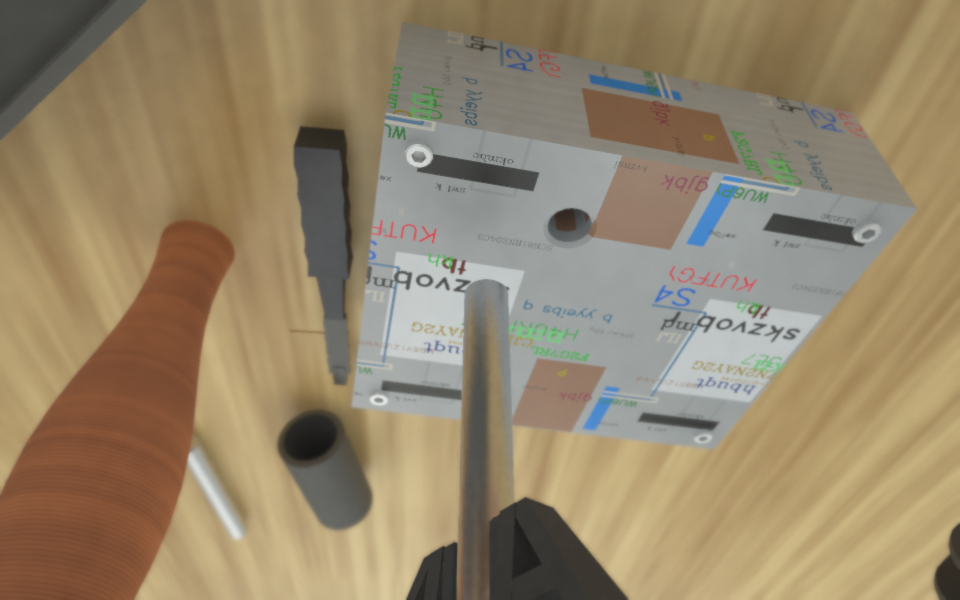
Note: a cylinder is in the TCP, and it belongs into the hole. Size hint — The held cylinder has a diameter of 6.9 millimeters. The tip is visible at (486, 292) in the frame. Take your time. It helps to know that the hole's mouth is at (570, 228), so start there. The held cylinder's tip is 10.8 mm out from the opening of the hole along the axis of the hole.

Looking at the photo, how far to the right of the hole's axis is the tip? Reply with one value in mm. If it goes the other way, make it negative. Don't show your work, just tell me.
-14.0

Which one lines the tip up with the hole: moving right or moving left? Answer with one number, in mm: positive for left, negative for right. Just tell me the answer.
-14.0

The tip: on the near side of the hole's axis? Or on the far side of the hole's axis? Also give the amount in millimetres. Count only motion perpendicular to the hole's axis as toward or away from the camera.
2.6 mm to the far side

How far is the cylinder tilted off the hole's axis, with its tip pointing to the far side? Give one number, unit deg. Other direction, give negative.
0

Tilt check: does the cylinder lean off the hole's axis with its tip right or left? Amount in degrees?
0°

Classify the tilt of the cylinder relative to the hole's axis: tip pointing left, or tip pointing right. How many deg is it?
0°

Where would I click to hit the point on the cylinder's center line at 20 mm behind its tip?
(486, 397)

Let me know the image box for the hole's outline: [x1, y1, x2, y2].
[548, 211, 592, 245]

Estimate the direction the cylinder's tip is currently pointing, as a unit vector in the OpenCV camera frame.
[0.00, -0.73, 0.68]

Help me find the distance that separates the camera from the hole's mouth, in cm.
11.5 cm

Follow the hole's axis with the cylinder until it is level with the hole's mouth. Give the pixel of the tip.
(486, 246)

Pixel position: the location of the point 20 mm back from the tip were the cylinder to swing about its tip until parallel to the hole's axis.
(486, 397)

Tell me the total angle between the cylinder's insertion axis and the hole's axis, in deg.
0
